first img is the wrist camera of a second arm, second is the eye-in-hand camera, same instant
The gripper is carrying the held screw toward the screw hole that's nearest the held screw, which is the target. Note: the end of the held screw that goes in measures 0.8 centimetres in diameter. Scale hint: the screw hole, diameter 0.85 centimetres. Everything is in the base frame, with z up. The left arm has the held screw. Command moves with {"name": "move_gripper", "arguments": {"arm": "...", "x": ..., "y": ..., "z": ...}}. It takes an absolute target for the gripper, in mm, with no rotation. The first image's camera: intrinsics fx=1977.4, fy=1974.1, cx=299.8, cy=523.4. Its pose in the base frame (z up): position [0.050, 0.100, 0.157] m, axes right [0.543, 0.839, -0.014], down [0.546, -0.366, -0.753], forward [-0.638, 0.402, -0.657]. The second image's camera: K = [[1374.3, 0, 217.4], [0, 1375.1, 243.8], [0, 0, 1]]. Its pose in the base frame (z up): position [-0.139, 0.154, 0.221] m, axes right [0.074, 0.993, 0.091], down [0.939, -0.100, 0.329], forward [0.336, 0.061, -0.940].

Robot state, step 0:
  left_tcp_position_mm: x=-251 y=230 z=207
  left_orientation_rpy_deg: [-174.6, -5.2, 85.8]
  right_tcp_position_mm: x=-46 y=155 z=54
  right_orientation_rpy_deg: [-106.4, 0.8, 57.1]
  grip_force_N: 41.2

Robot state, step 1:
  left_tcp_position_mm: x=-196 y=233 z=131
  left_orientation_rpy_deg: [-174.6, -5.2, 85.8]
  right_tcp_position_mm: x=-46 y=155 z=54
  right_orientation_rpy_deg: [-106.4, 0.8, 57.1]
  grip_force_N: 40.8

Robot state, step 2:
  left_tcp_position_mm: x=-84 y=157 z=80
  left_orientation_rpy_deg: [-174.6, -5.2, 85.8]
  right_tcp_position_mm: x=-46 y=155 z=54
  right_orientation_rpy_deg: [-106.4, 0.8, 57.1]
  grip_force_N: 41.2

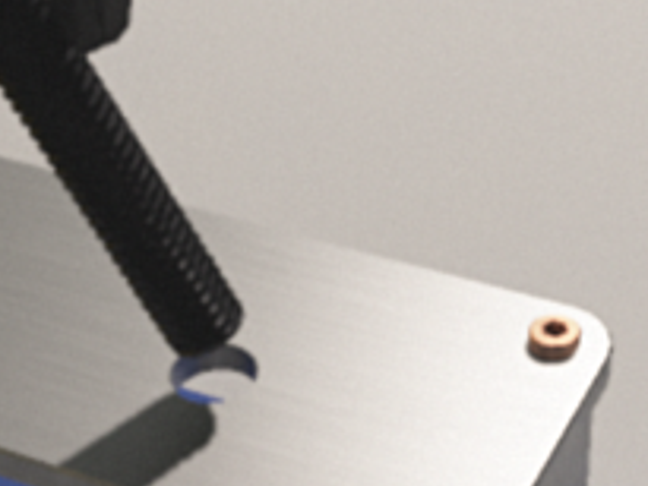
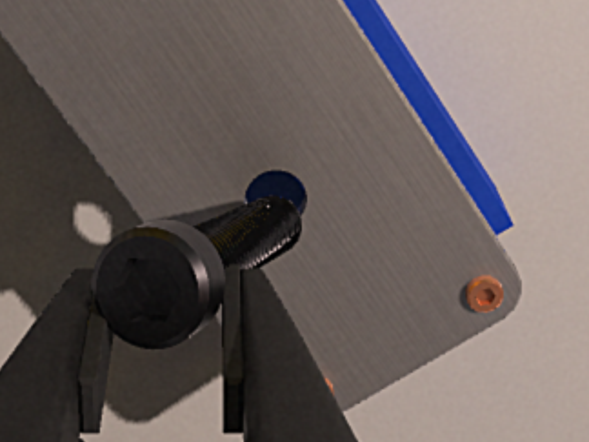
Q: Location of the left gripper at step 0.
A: x=-251 y=230 z=207

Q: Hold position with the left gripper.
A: {"name": "move_gripper", "arguments": {"arm": "left", "x": -84, "y": 157, "z": 80}}

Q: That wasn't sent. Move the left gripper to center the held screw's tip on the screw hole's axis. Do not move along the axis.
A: {"name": "move_gripper", "arguments": {"arm": "left", "x": -85, "y": 158, "z": 80}}
